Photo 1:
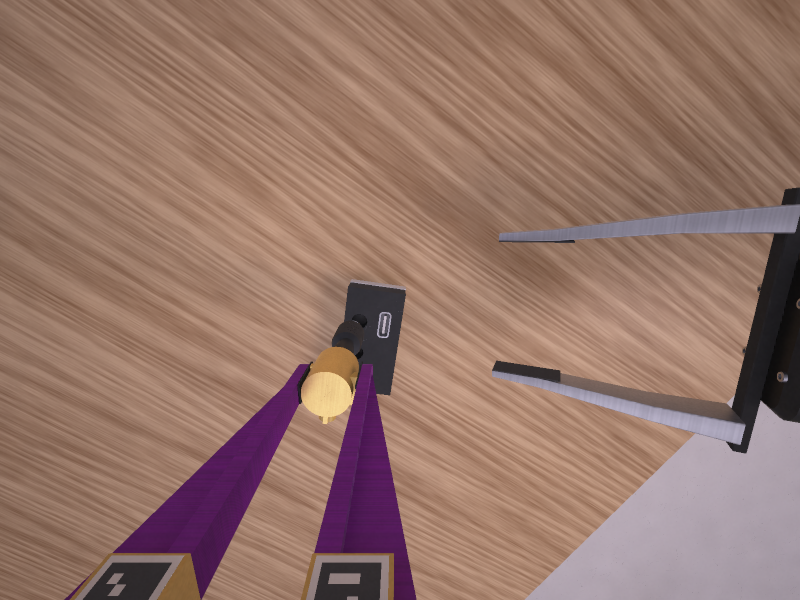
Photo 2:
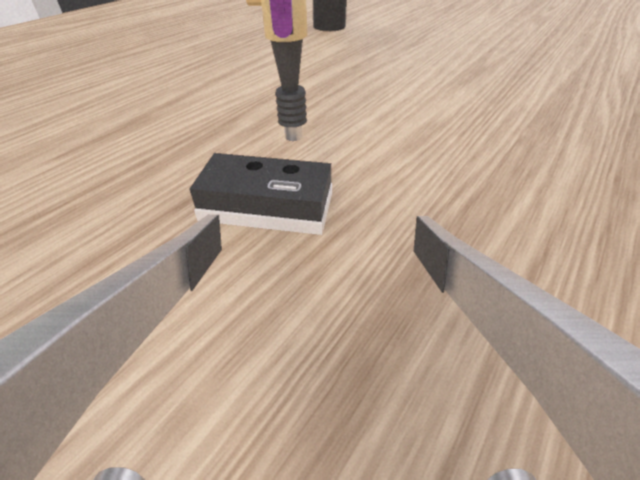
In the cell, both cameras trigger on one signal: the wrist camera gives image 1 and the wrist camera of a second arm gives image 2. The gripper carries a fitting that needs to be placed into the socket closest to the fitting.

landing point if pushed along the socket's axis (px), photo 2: [295, 167]
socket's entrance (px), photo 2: [291, 168]
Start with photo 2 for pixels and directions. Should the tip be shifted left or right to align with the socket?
left
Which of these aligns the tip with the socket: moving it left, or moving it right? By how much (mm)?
left, 2.9 mm
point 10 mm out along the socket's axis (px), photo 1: [357, 326]
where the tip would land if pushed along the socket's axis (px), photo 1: [356, 318]
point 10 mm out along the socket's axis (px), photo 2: [290, 155]
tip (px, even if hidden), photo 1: [352, 328]
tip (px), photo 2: [293, 137]
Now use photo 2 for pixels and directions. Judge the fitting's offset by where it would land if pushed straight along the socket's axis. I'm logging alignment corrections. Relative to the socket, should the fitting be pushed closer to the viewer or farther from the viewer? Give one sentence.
It should be pushed closer to the viewer.
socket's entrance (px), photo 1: [359, 321]
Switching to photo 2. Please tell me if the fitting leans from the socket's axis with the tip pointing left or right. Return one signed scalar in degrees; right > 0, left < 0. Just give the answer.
+0.8
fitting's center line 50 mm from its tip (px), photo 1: [339, 360]
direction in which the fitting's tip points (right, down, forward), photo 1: [0.00, -0.26, 0.96]
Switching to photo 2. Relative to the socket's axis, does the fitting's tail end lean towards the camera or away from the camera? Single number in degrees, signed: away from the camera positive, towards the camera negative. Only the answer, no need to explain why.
+1.0
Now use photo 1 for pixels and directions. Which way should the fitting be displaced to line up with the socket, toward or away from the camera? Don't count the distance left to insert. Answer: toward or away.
away
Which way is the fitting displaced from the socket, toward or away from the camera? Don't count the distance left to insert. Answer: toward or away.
toward
